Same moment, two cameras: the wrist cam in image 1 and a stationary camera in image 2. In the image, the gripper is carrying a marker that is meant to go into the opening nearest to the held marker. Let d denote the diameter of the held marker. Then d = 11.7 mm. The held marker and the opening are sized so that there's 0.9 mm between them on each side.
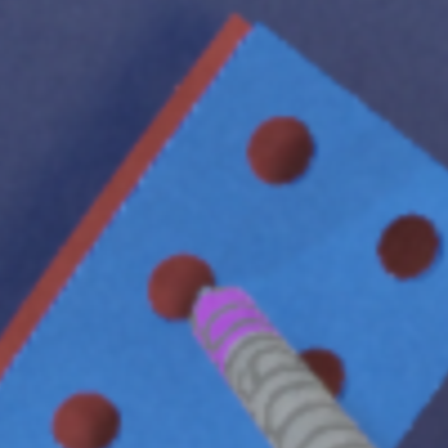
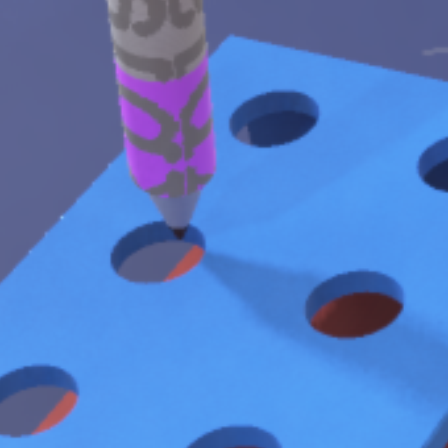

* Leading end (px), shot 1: (202,290)
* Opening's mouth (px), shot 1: (182,289)
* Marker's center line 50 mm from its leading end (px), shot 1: (285,399)
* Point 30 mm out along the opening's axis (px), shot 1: (207,323)
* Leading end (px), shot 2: (180,236)
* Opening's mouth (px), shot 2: (158,251)
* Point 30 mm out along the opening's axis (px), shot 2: (112,76)
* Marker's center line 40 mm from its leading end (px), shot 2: (157,22)
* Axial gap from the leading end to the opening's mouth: 1.8 mm
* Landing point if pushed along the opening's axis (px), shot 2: (182,246)
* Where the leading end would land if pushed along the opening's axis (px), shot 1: (201,288)

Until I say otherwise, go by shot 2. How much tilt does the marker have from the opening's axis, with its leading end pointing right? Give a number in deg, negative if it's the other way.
-5

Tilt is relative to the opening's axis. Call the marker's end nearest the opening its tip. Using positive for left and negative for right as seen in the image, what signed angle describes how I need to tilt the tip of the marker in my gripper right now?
-5°

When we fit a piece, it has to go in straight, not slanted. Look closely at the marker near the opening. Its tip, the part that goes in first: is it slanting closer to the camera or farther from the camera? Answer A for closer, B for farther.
B

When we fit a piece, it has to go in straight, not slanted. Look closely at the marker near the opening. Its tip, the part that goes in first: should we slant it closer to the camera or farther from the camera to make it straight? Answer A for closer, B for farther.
A
